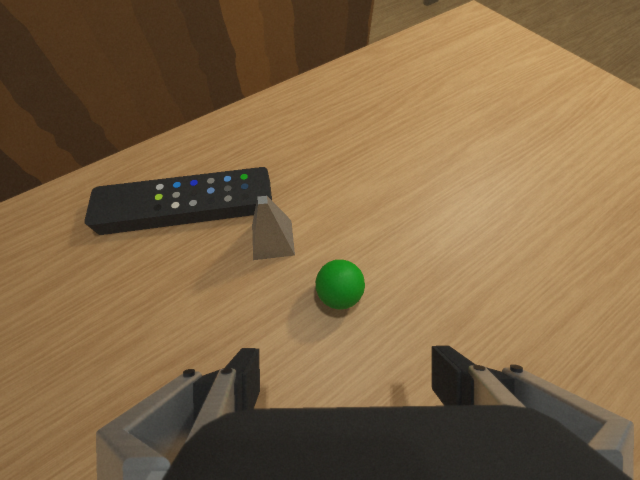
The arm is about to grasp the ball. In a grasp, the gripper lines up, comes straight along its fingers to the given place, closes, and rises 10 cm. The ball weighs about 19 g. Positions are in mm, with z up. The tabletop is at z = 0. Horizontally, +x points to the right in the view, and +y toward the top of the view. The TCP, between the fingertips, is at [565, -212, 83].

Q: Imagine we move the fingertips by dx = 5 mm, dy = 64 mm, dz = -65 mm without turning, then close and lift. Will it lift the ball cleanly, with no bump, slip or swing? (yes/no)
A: yes

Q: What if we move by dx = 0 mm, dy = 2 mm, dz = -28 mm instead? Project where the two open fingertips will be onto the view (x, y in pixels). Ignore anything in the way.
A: [268, 372] and [415, 370]

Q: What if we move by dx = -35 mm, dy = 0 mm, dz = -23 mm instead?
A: [205, 374] and [358, 372]

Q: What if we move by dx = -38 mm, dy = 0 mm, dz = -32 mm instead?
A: [206, 375] and [352, 373]
